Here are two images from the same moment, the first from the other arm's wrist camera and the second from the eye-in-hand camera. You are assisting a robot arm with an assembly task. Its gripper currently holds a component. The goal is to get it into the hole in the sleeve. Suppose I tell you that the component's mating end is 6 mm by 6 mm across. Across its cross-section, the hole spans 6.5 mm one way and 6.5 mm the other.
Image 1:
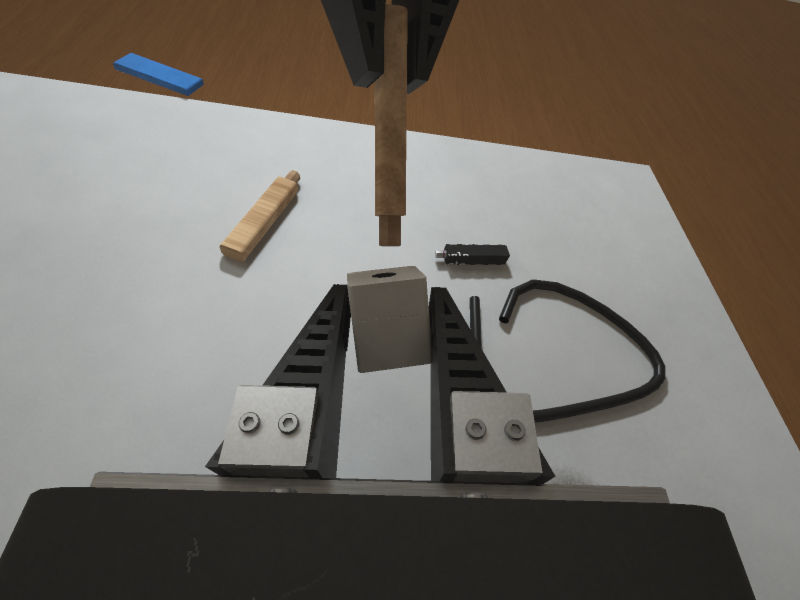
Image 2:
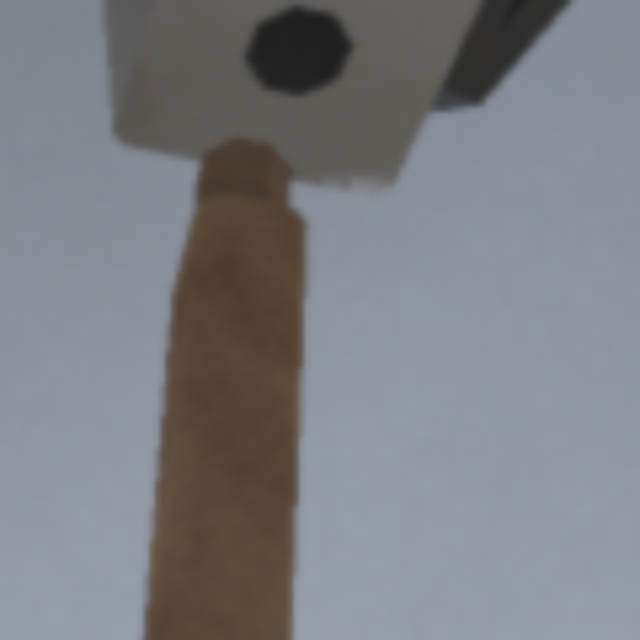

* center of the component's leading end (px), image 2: [244, 172]

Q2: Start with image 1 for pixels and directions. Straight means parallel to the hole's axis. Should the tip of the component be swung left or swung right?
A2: It should be swung right.

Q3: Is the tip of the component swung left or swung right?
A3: It's swung left.
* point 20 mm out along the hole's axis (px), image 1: [376, 202]

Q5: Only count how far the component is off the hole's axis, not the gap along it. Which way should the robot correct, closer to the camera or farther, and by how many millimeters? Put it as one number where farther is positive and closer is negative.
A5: -5 mm

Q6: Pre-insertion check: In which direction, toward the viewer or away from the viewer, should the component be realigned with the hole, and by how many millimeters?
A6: Toward the viewer, 5 mm
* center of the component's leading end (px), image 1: [389, 246]

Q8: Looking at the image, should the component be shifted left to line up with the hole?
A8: Yes
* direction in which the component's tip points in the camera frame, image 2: [0.05, -0.83, 0.55]
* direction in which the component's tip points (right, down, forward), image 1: [-0.01, 0.99, 0.16]
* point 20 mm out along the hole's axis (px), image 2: [329, 256]
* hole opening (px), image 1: [384, 275]
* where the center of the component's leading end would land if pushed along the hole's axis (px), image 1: [392, 271]
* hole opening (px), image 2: [298, 51]
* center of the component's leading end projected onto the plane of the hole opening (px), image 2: [235, 101]
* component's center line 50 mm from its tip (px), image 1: [390, 59]
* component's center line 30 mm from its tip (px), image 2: [222, 526]

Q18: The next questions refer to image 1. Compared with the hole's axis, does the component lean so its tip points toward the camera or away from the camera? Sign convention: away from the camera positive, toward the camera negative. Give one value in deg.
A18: -4.8

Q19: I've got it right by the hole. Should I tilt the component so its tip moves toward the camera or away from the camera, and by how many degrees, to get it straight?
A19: Tip away from the camera, 4.8°
